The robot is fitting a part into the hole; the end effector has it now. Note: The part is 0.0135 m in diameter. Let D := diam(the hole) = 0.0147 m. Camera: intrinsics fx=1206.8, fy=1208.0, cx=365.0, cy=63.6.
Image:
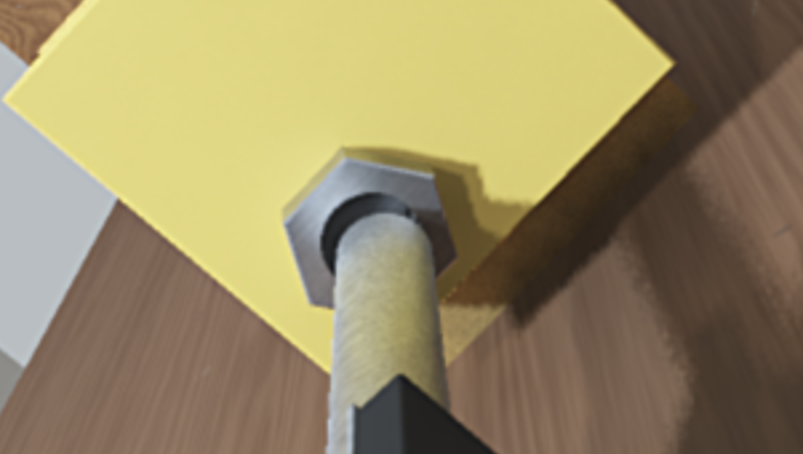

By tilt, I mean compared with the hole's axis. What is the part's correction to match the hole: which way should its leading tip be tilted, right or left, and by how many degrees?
Left, 7 degrees

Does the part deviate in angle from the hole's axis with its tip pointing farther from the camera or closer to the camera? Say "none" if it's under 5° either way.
none

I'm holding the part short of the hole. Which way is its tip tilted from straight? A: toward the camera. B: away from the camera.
A

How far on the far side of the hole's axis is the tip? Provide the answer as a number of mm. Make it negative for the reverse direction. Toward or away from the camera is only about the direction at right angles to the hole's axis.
+2

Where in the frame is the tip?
[384, 257]

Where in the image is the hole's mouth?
[371, 241]

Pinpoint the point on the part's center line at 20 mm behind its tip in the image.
[387, 328]

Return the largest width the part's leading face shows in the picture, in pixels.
95

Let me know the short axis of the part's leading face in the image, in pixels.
86

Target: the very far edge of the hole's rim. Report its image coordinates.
[385, 288]

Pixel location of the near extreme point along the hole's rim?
[357, 194]

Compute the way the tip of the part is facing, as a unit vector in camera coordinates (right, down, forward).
[0.00, -0.29, 0.96]

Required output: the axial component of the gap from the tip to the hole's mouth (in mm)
2

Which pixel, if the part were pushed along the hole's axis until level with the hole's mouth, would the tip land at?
[383, 252]

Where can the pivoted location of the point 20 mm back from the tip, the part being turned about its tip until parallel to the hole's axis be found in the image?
[402, 314]
